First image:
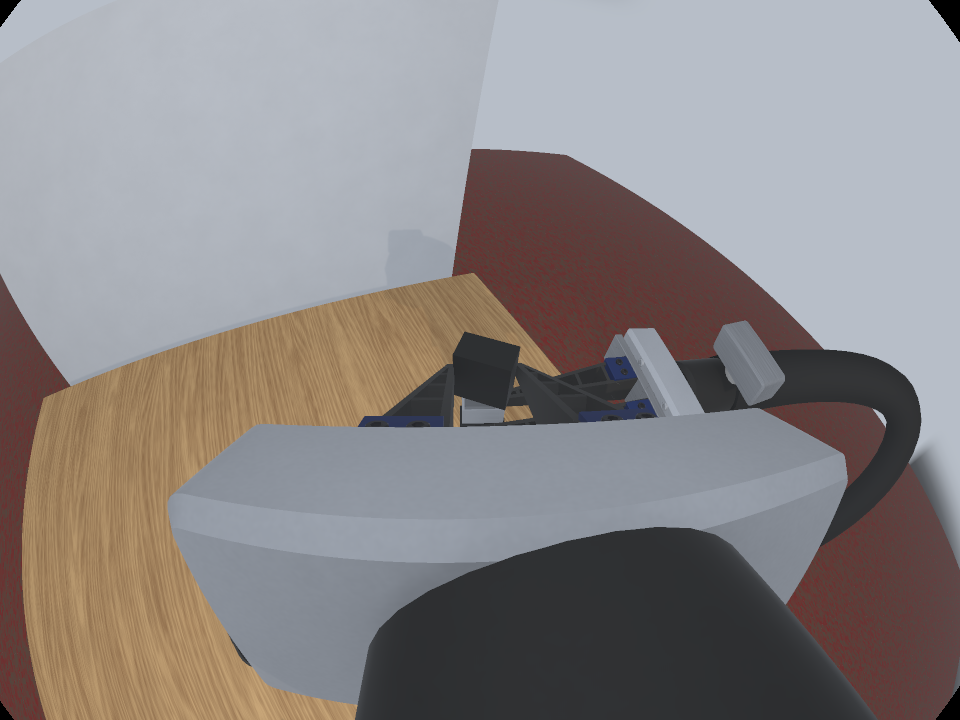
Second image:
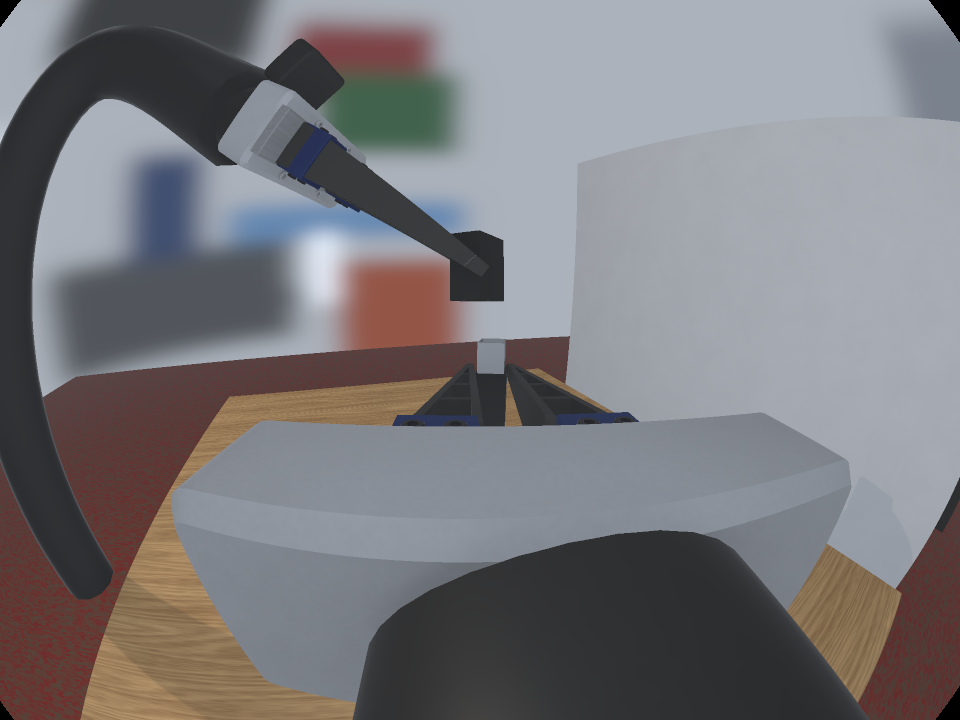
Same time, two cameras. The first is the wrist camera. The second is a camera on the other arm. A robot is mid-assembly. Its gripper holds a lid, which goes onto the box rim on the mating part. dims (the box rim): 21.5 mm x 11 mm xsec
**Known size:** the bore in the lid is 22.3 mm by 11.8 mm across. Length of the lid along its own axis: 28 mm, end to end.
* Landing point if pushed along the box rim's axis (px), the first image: x=482, y=411
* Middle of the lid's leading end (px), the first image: x=484, y=391

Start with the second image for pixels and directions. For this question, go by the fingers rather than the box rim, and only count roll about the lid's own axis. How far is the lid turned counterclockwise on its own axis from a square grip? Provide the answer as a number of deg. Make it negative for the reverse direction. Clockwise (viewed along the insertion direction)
-22
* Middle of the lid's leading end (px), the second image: x=478, y=301
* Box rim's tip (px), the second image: x=492, y=340

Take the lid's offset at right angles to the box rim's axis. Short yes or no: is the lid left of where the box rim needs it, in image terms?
Yes

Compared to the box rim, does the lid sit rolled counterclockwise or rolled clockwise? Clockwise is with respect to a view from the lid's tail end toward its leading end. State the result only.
Clockwise
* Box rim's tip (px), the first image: x=483, y=401
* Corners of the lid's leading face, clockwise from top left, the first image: x=464, y=373, x=513, y=387, x=504, y=410, x=453, y=395
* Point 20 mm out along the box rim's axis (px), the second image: x=493, y=294

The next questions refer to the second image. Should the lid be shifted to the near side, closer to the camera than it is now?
Yes

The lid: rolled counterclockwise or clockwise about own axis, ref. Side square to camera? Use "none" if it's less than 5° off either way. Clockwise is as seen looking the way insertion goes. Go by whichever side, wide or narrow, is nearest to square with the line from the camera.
Clockwise
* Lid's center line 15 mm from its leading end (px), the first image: x=485, y=371
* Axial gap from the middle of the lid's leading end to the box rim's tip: 16.9 mm
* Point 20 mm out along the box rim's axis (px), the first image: x=484, y=376
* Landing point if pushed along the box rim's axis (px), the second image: x=477, y=340
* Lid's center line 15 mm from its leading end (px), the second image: x=478, y=266
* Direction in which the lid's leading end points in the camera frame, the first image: [-0.02, 0.64, 0.77]

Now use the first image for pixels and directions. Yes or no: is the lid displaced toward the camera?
Yes

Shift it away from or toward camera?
Away
